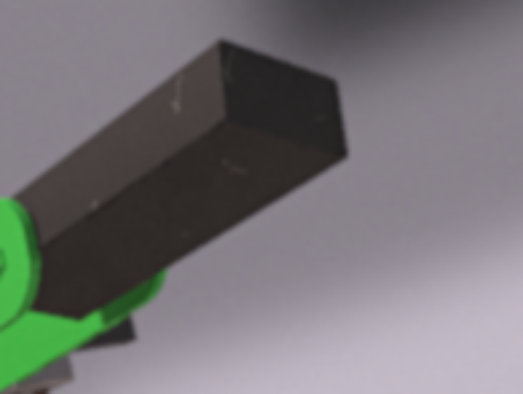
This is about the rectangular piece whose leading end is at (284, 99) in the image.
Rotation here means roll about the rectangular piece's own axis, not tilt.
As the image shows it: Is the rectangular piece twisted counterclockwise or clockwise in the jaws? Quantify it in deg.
16 degrees clockwise
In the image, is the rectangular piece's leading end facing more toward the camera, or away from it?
Toward
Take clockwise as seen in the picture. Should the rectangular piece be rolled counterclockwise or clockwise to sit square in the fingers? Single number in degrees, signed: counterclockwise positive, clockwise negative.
+16
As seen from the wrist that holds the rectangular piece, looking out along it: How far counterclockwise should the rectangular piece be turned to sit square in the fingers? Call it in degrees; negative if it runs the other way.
-16
